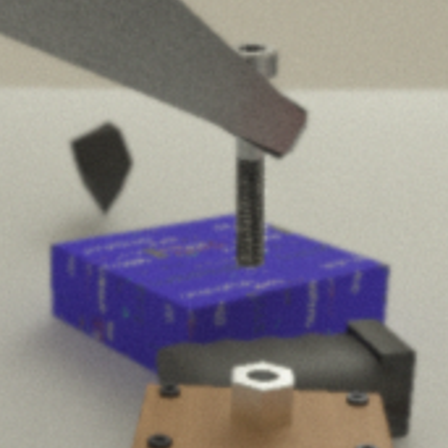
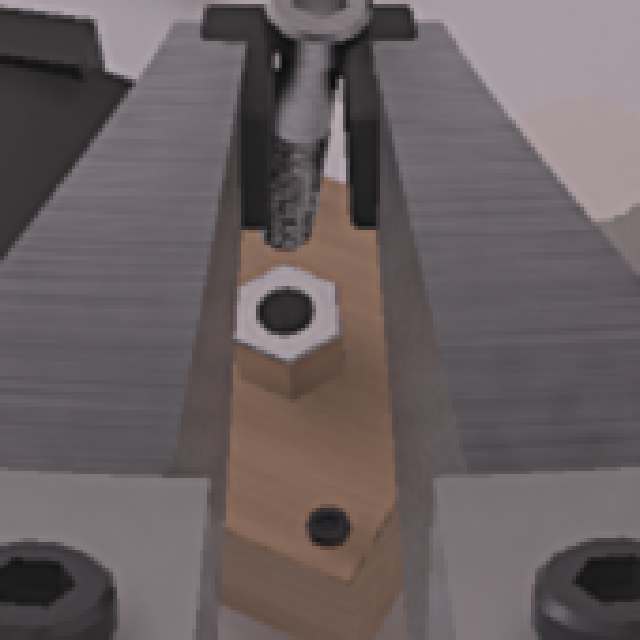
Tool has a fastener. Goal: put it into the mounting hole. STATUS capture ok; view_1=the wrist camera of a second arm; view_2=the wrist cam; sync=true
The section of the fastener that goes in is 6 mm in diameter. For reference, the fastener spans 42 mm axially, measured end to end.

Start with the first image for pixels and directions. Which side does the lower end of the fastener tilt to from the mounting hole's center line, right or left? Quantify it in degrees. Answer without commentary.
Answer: right, 2 deg
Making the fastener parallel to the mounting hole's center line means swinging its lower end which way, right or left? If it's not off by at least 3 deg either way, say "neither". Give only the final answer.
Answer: neither
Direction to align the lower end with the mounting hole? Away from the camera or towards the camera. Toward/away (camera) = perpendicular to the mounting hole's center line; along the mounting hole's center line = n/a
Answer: away
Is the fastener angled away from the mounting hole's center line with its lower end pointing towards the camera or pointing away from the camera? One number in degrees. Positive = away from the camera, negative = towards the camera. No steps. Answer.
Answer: 10
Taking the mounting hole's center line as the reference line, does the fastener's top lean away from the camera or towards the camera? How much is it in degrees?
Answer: towards, 10 deg
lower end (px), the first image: (250, 262)
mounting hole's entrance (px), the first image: (262, 375)
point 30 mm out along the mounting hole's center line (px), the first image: (269, 235)
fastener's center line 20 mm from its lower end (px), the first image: (251, 166)
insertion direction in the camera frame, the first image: [-0.02, 0.94, 0.35]
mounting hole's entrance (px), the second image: (285, 311)
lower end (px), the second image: (284, 228)
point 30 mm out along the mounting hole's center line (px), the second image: (266, 165)
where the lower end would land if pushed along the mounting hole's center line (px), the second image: (299, 346)
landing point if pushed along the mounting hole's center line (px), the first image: (244, 382)
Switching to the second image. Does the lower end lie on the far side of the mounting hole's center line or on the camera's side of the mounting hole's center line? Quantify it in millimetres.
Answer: camera's side, 5.2 mm
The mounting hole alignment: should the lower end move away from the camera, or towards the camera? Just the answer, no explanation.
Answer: away
